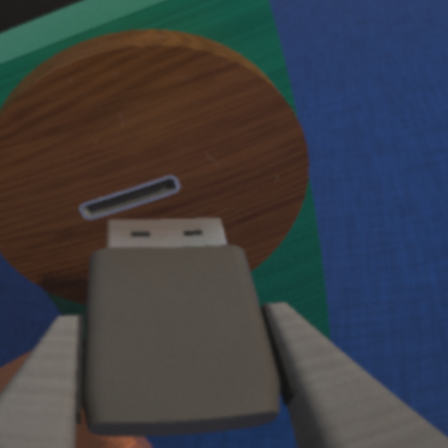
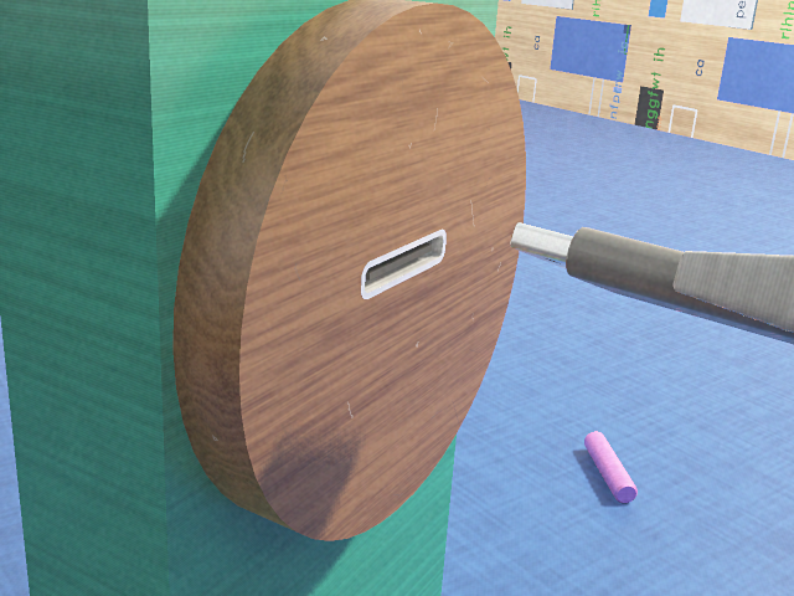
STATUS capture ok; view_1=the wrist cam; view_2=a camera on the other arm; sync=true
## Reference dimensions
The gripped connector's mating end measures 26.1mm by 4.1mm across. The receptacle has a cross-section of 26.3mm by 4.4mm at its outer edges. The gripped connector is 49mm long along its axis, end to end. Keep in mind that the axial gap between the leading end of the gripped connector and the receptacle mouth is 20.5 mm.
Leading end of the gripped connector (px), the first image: (164, 224)
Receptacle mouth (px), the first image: (129, 198)
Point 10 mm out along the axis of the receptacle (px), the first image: (131, 222)
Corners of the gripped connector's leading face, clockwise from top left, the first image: (106, 218), (221, 216), (218, 229), (106, 231)
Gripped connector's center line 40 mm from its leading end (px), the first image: (181, 381)
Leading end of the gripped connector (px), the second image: (540, 246)
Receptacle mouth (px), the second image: (406, 262)
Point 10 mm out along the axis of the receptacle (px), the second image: (457, 275)
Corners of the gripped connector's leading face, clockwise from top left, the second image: (515, 221), (568, 246), (562, 268), (507, 246)
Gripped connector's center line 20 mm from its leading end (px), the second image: (655, 277)
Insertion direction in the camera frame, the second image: [-0.85, -0.24, 0.47]
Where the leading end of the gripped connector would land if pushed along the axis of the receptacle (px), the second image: (434, 222)
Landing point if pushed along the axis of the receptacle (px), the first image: (155, 173)
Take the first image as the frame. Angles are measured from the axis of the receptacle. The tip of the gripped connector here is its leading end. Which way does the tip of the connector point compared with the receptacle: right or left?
Right
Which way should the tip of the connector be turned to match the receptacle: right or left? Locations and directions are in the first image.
Left
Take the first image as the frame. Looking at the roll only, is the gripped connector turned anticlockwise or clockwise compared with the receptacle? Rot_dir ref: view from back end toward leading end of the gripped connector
Clockwise
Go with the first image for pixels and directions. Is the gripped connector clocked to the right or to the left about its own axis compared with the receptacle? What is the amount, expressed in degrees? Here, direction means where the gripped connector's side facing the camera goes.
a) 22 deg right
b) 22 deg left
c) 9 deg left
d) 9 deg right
a
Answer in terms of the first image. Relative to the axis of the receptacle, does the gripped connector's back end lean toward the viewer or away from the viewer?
Away
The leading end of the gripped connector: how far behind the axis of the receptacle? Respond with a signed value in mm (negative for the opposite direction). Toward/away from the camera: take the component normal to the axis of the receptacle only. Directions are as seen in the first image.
-7.1
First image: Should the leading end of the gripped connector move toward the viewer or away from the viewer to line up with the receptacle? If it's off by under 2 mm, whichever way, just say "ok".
Away
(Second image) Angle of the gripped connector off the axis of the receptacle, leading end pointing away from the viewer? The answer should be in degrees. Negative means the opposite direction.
2
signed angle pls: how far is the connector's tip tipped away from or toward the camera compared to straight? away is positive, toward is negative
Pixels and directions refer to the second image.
+2°
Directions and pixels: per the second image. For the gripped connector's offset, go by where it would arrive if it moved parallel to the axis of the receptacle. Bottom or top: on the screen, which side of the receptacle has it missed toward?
top
